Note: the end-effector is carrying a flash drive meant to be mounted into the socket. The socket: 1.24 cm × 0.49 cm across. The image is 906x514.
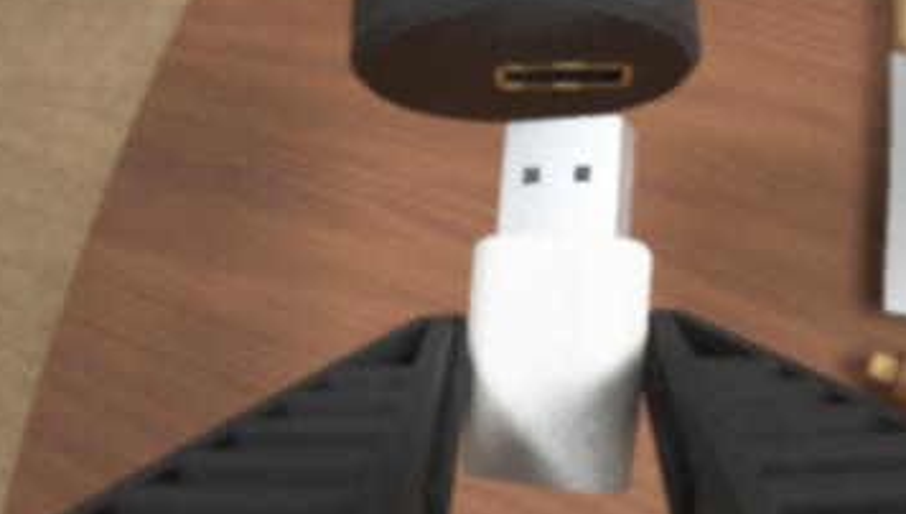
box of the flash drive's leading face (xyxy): [505, 113, 636, 135]
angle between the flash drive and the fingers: 61°
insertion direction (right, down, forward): [-0.02, -1.00, 0.01]
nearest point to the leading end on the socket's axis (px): (565, 136)
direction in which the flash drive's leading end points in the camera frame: [0.07, -1.00, 0.01]
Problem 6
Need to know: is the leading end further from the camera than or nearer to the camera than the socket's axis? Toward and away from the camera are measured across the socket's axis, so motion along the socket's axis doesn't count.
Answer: nearer
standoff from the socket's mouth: 7 mm
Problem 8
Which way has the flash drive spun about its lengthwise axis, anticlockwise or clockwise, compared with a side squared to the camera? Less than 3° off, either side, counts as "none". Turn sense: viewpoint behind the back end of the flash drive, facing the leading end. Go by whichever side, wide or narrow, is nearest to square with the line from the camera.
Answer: anticlockwise
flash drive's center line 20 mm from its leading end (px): (555, 327)
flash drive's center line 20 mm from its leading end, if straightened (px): (576, 328)
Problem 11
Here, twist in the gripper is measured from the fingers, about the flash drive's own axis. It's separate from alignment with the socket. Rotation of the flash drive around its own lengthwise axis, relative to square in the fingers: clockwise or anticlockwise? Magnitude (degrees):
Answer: anticlockwise, 26°
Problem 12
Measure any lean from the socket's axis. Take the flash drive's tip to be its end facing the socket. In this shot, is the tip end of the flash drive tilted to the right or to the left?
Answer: It's tilted to the right.
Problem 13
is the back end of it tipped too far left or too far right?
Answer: left
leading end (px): (570, 124)
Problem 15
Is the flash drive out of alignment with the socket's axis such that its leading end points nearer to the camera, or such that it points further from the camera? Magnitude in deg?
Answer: 0°
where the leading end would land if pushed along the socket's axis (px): (568, 62)
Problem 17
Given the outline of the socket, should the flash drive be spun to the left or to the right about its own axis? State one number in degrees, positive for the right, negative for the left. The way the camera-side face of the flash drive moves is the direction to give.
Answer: 26
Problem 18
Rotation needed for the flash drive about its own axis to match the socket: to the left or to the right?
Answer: right
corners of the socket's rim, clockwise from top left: (503, 69), (625, 67), (621, 83), (505, 85)
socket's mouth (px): (563, 76)
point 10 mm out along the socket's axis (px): (566, 168)
